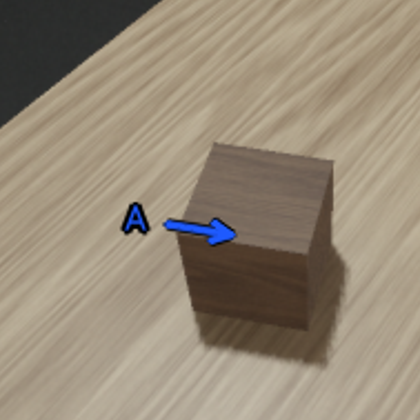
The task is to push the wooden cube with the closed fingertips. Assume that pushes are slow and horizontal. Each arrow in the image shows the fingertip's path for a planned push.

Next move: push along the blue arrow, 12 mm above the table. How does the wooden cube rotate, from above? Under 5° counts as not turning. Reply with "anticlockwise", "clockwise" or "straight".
clockwise
